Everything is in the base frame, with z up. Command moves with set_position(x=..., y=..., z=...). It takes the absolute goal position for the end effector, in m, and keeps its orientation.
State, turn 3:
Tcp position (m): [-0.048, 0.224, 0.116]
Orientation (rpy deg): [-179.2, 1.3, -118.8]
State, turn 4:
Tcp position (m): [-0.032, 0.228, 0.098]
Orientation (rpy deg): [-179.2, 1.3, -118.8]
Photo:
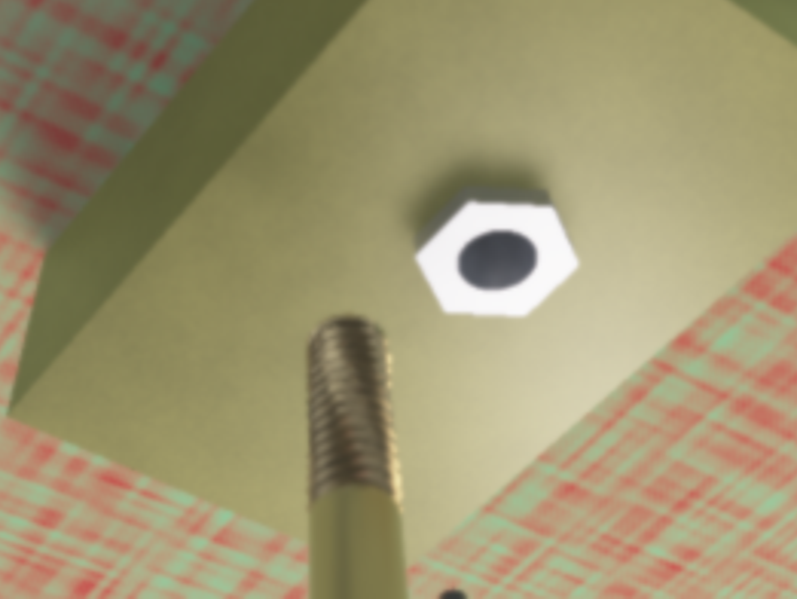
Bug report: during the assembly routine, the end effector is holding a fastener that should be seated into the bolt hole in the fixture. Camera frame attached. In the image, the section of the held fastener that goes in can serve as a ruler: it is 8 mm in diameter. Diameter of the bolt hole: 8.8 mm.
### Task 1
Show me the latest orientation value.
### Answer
[-179.2, 1.3, -118.8]

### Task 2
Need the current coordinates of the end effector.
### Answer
[-0.032, 0.228, 0.098]

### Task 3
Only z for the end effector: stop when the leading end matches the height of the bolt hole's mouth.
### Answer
set_position(x=-0.032, y=0.228, z=0.090)
